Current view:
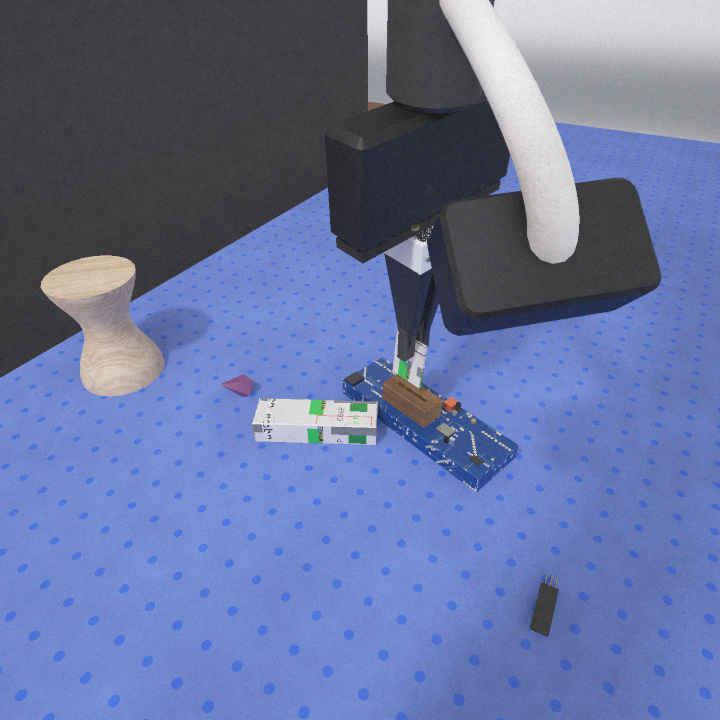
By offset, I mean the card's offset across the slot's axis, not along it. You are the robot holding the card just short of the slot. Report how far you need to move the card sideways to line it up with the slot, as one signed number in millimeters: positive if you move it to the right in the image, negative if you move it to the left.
+4.0 mm

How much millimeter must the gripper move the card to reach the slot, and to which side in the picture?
4.0 mm to the right

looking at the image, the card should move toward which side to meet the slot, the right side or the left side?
the right side

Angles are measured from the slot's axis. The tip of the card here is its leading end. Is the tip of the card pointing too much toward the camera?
Yes

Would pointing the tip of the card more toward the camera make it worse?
Yes

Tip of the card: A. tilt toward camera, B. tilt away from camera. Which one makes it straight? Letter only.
B

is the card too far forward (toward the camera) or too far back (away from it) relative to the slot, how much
too far back, 3.5 mm

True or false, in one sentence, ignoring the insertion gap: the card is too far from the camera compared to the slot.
True, it is too far from the camera.

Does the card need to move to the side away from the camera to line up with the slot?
No

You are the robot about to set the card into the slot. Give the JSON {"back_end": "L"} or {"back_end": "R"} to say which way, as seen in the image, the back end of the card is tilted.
{"back_end": "R"}
